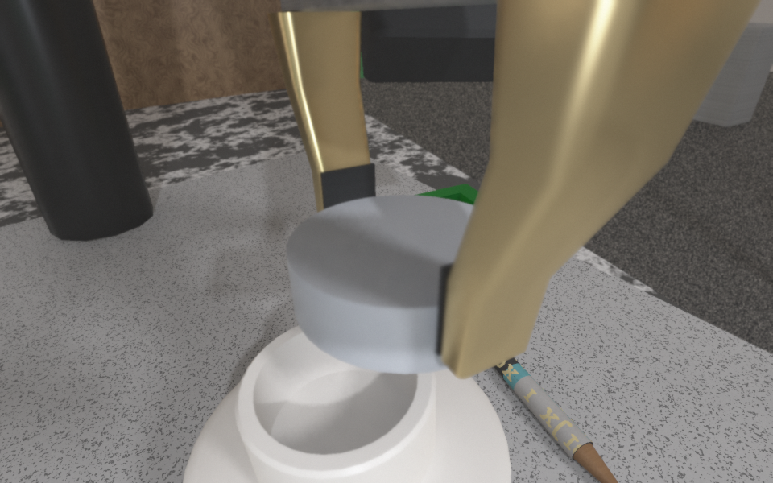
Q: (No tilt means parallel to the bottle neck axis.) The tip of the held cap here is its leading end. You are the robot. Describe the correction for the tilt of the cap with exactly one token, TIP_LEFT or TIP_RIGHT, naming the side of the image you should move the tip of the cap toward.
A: TIP_RIGHT
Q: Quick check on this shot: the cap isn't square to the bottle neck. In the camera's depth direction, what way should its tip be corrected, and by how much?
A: Away from the camera, 3°
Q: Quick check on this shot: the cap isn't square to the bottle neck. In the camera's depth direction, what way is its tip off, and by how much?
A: Toward the camera, 3°
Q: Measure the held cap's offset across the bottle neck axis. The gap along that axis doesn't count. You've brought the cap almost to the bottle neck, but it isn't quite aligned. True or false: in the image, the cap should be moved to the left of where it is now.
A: True
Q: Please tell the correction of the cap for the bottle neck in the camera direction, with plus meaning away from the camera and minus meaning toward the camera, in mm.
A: -9 mm
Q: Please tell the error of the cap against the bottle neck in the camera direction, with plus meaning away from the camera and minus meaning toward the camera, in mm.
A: +9 mm
